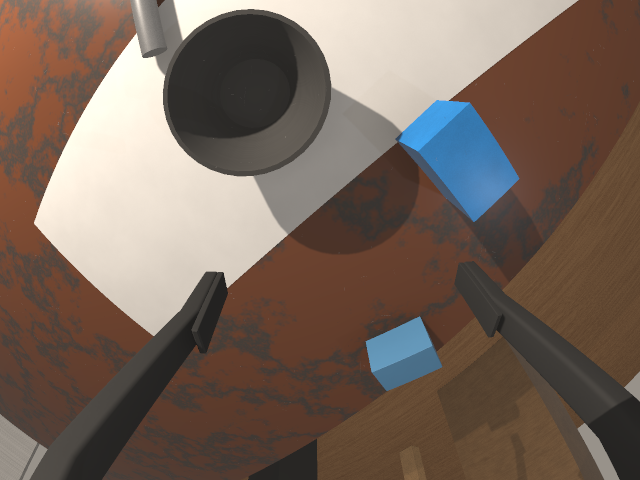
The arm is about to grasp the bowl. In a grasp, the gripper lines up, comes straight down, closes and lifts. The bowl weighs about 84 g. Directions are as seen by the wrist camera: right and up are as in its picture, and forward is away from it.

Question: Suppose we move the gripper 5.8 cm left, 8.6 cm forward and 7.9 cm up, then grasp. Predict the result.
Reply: It slips out as the fingers close.
